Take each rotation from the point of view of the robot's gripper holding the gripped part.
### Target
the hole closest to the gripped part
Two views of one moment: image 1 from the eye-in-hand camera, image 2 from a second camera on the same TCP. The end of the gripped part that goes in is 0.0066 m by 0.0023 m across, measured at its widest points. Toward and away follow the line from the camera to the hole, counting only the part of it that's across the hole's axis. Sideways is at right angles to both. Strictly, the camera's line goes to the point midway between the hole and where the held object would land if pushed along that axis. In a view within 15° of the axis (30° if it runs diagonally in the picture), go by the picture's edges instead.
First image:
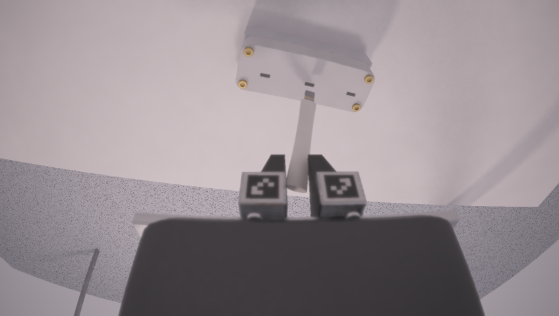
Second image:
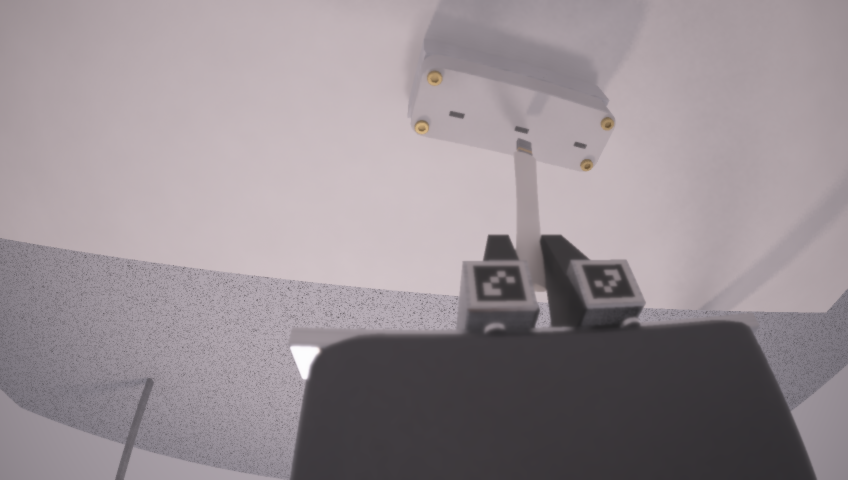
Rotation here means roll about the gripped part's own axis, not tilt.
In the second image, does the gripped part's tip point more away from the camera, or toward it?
Away
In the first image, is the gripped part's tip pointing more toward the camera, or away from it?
Away
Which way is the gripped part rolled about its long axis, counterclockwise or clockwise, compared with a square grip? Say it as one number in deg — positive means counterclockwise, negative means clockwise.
-14.1
